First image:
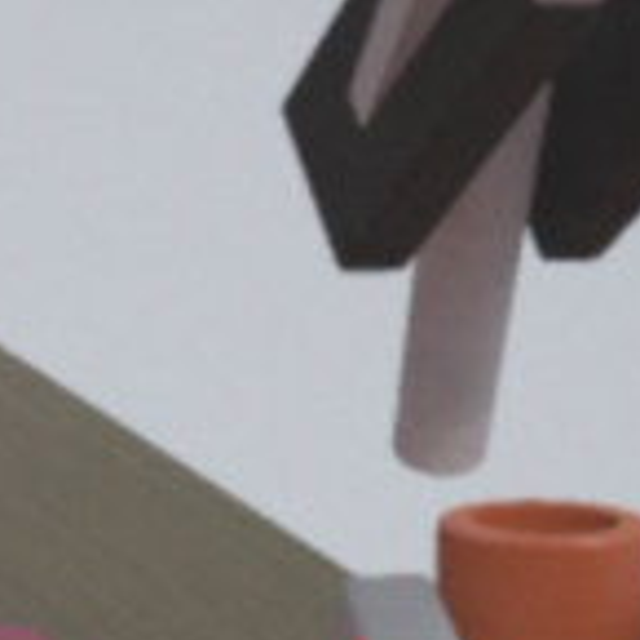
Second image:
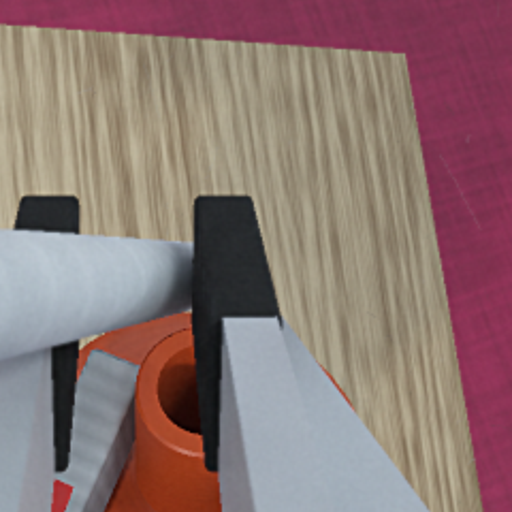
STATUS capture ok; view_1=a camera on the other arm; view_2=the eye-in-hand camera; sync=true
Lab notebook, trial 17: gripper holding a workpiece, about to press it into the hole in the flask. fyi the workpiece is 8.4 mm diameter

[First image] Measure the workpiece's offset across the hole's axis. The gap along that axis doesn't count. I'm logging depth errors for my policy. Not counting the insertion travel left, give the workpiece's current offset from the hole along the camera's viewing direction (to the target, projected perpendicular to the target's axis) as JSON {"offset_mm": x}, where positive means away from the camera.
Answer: {"offset_mm": 11}
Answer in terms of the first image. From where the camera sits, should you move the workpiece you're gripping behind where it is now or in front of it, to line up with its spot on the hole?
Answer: In front
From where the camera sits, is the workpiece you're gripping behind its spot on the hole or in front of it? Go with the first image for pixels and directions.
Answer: Behind
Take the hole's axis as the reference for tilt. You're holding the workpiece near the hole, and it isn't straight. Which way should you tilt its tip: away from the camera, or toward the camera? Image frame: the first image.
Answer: toward
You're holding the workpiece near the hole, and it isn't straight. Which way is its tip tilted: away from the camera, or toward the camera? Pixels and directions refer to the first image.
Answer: away
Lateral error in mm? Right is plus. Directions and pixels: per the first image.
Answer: -9 mm
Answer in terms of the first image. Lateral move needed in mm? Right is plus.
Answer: 9 mm
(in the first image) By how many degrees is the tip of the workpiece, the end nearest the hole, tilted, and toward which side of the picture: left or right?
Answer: 6° to the left
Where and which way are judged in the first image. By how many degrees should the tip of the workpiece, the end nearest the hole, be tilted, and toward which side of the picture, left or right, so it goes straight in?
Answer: 6° to the right
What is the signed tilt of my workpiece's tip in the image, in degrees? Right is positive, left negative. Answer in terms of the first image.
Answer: -6°
